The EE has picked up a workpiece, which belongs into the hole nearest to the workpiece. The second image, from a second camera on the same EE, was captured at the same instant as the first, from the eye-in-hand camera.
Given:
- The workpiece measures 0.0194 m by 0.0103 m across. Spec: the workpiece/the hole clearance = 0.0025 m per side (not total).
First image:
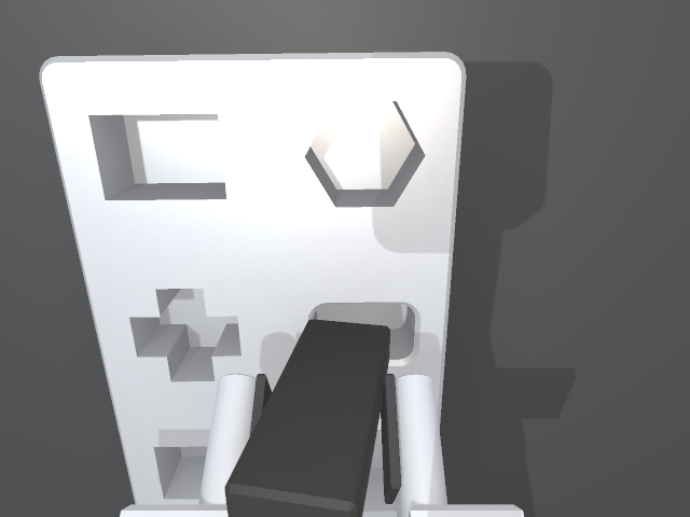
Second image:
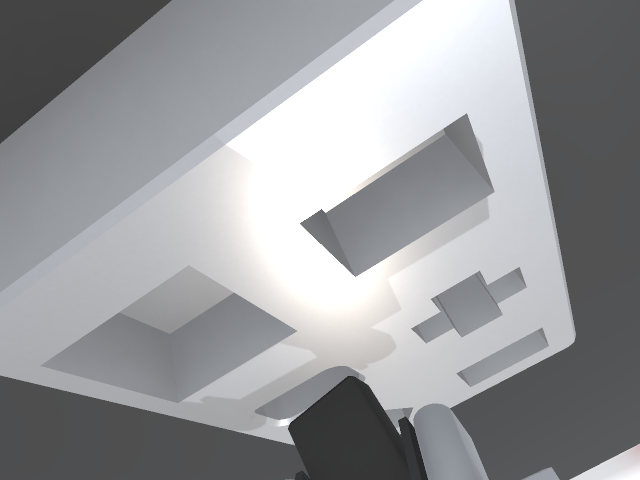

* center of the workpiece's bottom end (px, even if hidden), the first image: [348, 339]
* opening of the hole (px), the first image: [364, 335]
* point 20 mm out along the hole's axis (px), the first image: [367, 386]
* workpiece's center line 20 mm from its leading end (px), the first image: [331, 393]
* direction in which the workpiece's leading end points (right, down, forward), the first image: [0.18, -0.38, 0.91]
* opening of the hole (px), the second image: [309, 398]
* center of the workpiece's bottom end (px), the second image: [327, 403]
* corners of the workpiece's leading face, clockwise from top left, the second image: [289, 423], [348, 375], [364, 384], [307, 430]
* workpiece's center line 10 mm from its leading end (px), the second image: [348, 442]
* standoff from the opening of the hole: 3.1 mm
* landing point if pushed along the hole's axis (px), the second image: [323, 391]
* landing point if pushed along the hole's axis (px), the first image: [348, 333]
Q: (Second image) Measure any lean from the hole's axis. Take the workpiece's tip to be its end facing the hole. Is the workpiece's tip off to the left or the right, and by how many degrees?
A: The left, 9.1°
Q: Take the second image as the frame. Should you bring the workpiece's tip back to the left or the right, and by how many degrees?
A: The right, 9.1°
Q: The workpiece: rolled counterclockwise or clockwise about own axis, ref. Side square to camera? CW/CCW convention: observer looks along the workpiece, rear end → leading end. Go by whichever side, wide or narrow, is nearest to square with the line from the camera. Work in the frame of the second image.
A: counterclockwise
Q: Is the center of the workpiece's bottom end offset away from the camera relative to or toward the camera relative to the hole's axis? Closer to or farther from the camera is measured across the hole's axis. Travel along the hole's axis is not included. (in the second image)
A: toward
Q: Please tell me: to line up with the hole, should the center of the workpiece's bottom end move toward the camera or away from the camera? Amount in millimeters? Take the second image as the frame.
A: away, 0.8 mm
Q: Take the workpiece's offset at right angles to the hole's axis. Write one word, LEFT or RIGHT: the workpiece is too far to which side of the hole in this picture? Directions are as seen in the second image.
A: RIGHT
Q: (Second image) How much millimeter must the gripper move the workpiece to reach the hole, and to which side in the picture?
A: 3.6 mm to the left
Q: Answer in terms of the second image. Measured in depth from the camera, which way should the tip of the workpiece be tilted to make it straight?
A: Toward the camera
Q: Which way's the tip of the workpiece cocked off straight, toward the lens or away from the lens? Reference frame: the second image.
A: Away
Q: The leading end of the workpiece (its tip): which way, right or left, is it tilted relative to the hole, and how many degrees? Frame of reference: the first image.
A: Right, 10.4°
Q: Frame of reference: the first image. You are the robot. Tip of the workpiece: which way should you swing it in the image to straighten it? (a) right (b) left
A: b
